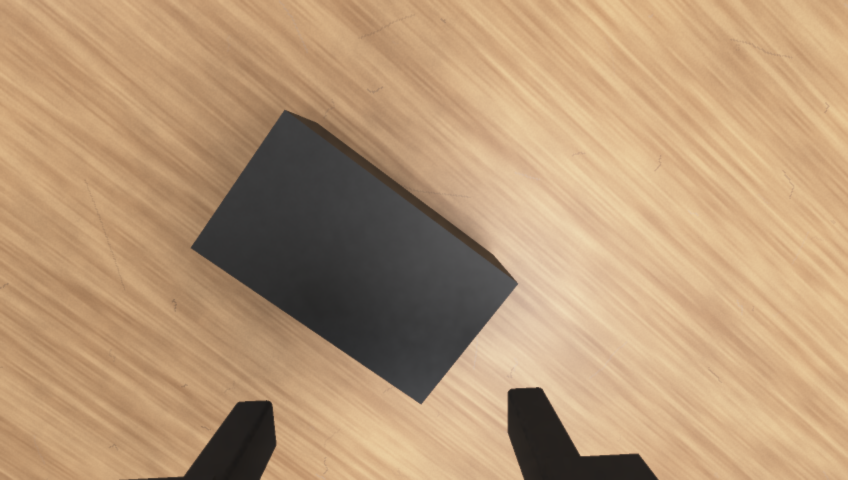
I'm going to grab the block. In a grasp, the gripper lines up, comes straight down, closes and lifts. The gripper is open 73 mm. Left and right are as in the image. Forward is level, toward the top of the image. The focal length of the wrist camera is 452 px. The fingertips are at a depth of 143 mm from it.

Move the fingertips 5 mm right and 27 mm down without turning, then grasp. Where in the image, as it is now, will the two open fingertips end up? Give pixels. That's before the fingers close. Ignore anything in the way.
(311, 381) and (506, 372)

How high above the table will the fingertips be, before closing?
35 mm

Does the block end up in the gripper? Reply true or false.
false

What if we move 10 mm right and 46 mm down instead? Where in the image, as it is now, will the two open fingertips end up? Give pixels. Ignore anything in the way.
(333, 359) and (508, 351)

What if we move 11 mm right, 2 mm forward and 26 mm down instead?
(327, 377) and (522, 368)

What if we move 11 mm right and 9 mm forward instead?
(310, 395) and (543, 384)

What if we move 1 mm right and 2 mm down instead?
(279, 418) and (507, 407)

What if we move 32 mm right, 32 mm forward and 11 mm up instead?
(372, 338) and (631, 326)

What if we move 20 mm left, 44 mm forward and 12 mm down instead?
(217, 277) and (443, 267)
